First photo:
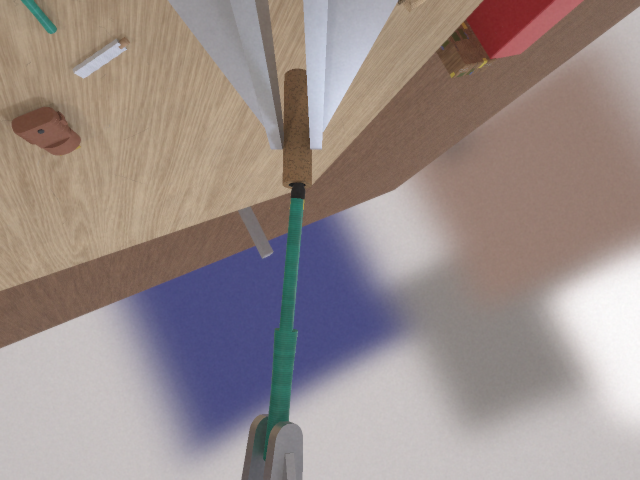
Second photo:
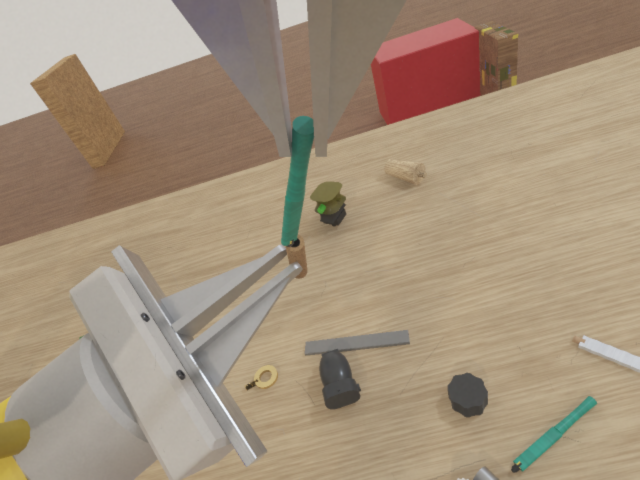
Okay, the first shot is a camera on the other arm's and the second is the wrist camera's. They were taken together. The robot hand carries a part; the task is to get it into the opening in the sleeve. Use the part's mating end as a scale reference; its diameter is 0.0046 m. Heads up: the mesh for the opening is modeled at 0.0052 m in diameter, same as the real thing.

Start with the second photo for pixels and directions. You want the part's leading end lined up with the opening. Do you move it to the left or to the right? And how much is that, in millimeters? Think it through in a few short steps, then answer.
Tip at [288, 244], opening at [294, 242]
Gap along the axis ≈ 0.3 mm
Pushed straight in, it lands at [288, 244]
Its miss has a component of 6.3 px to the left
Scale that way ≈ 2.01 px/mm
Offset = 6.3 / 2.01 = 3.1 mm
So: 3.1 mm right

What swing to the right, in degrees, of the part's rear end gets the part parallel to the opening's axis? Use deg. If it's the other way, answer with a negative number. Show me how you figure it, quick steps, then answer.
Tip at [288, 244]
50 mm back along its center line: [295, 190]
If it were straight, that would be at [277, 190]
The difference has a component of 18.0 px to the right
At about 2.59 px/mm, that's 18.0 / 2.59 = 6.9 mm
Its rear end leans asin(6.9 / 50) = 8° that way, so its tip points to the left
So: -8
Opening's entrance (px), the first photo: [297, 185]
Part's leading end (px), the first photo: [299, 183]
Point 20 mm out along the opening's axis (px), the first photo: [296, 244]
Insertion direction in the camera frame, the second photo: [0.02, 0.43, 0.90]
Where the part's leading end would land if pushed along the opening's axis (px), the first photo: [299, 182]
